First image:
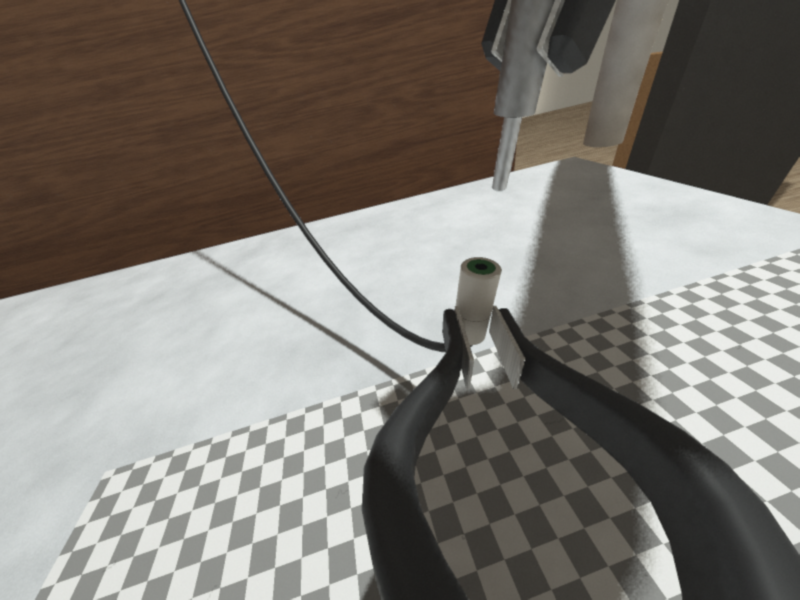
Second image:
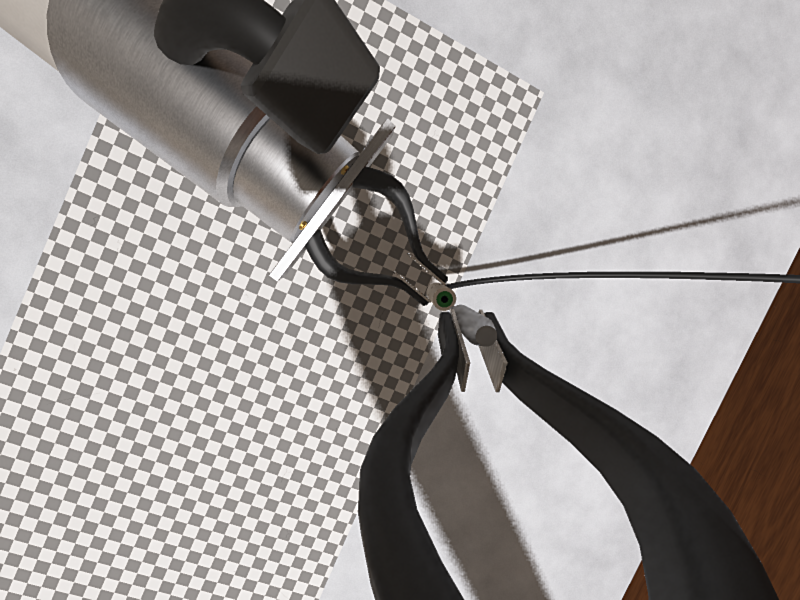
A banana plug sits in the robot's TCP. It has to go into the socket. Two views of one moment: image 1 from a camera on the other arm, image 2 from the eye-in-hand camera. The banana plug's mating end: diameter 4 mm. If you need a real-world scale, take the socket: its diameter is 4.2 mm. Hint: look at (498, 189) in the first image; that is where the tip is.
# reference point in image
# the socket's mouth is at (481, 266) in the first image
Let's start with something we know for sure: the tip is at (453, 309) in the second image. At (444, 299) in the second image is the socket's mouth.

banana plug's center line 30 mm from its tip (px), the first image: (527, 43)
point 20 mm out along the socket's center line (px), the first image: (492, 208)
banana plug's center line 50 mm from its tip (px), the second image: (481, 332)
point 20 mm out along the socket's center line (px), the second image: (451, 305)
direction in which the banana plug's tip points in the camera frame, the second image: [0.03, -0.10, 0.99]
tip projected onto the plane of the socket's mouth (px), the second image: (444, 301)
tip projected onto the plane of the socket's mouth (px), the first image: (483, 265)
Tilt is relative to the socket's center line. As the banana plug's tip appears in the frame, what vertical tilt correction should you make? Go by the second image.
Tip tilted up
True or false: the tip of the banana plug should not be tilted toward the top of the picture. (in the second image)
False
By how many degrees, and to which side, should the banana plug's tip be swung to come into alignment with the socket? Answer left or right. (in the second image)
2 degrees, left
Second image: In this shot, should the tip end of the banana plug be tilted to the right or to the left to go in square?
It should be tilted to the left.
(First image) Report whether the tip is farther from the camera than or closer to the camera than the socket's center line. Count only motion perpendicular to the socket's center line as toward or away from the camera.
farther
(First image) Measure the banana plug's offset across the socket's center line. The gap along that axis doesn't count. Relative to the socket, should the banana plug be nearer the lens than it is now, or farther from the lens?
Nearer
